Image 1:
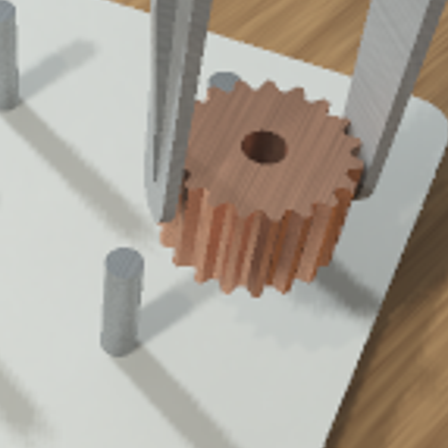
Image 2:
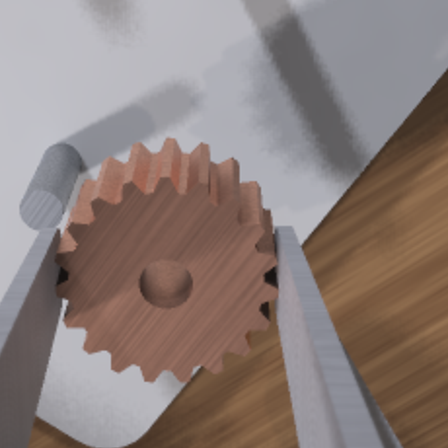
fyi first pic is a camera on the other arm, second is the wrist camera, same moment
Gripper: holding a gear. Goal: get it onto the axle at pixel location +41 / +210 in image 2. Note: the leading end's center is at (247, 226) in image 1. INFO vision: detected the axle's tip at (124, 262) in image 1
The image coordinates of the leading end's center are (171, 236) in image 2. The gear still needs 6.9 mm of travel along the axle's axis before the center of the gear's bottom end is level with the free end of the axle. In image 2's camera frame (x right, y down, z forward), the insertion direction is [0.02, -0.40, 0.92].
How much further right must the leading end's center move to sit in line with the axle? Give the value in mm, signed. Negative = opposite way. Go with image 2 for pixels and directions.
-21.4
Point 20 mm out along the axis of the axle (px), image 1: (131, 184)
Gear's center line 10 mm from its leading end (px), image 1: (256, 185)
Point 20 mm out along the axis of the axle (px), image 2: (20, 259)
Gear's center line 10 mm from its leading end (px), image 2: (168, 260)
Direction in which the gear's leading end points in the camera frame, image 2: [0.01, -0.39, 0.92]
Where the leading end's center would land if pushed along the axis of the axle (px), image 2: (173, 220)
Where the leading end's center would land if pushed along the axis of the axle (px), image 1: (241, 251)
